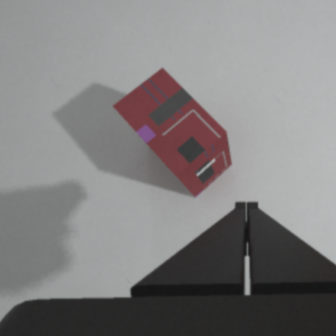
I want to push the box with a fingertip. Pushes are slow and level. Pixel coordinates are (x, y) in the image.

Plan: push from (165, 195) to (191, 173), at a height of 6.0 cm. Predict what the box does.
It slides, and turns counterclockwise by about 15° (seen from above).
